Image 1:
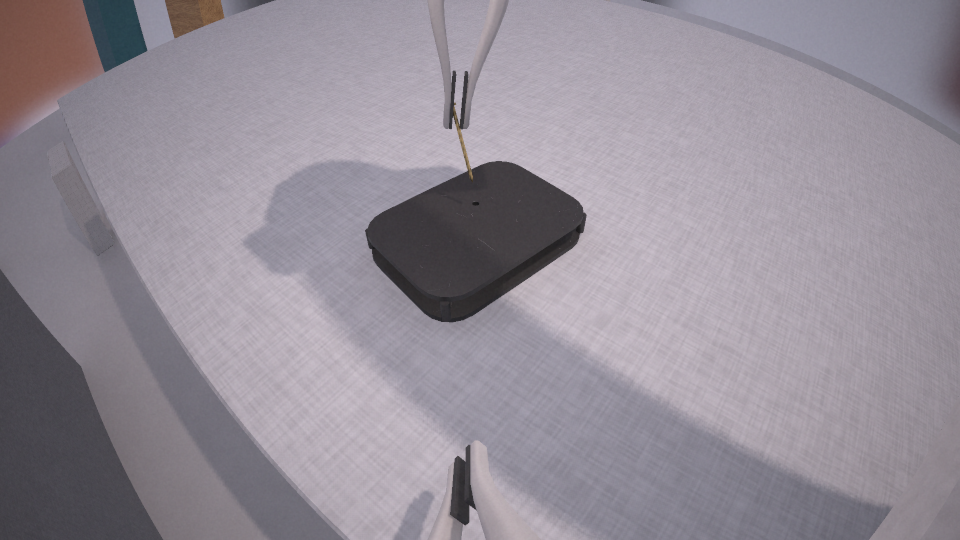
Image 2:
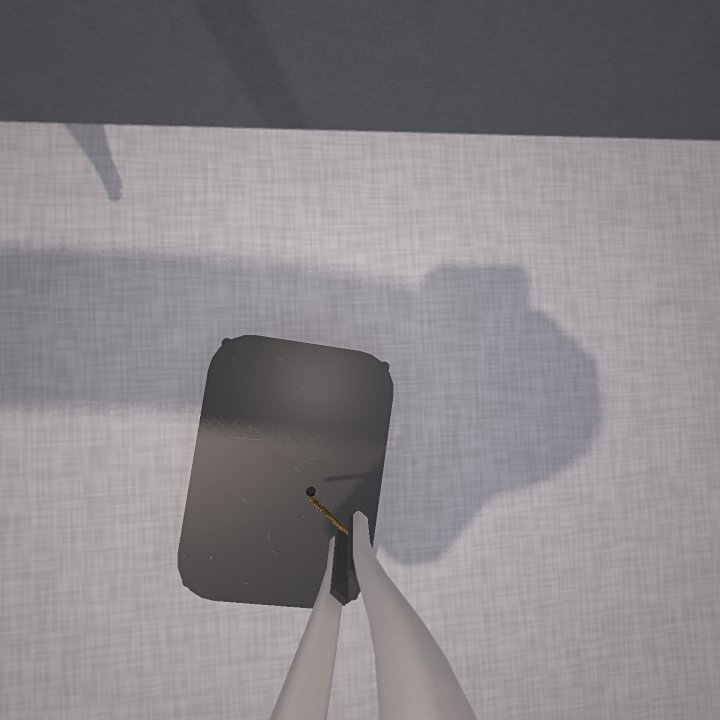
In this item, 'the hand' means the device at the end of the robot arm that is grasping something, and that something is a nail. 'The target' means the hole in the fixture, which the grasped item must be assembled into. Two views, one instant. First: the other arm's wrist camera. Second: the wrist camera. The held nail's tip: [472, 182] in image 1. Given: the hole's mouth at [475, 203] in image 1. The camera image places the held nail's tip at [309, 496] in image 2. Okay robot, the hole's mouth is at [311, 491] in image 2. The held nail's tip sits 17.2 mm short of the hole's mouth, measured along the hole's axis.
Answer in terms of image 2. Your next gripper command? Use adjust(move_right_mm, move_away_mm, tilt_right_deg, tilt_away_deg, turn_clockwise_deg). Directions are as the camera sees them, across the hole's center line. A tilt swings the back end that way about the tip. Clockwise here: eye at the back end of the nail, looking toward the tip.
adjust(0.6, 3.0, -21, -3, 0)

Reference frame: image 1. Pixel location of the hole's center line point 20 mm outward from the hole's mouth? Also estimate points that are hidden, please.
[475, 176]

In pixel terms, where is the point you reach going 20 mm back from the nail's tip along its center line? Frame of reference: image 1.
[464, 150]

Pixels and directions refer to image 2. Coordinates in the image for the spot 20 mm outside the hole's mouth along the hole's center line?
[310, 506]

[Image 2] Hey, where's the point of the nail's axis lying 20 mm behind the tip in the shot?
[328, 514]

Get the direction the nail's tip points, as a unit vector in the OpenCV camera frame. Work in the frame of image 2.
[-0.46, -0.02, 0.89]

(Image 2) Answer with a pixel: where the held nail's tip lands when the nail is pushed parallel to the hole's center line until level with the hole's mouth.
[310, 485]

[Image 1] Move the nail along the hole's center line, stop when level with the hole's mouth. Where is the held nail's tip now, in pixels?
[473, 206]

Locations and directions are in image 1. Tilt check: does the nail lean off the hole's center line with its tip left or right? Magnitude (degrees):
13 deg right

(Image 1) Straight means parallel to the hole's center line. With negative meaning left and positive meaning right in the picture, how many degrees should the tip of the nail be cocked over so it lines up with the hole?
-13°
